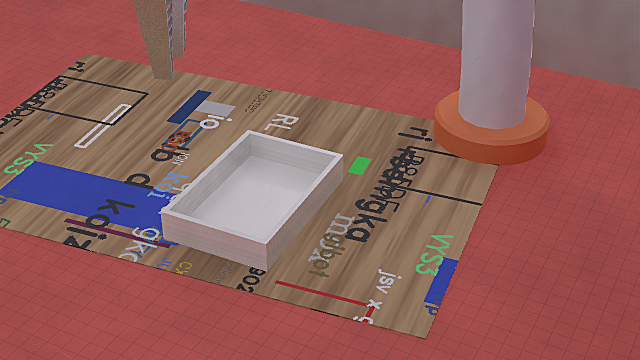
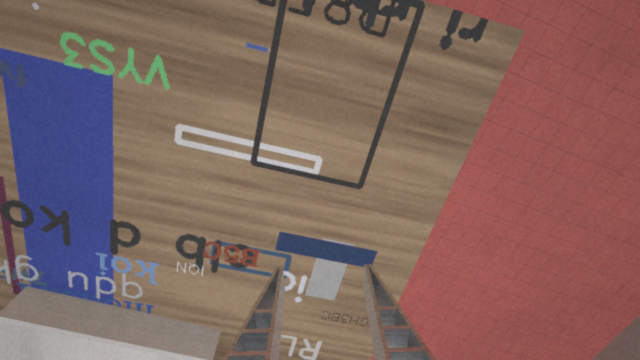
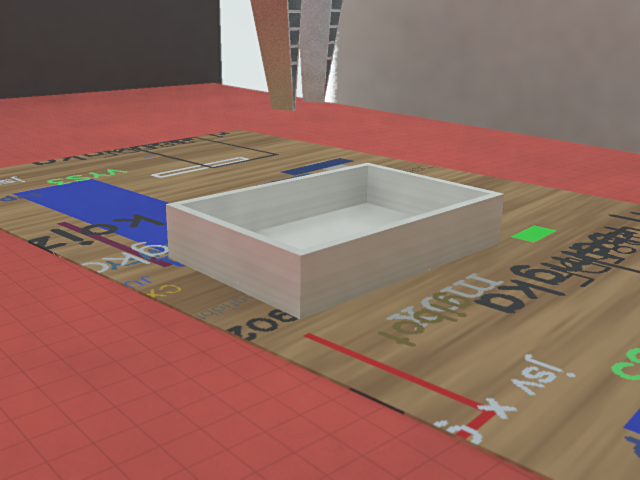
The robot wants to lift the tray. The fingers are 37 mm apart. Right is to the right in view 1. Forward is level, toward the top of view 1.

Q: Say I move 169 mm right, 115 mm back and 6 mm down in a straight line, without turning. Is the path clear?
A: Yes.
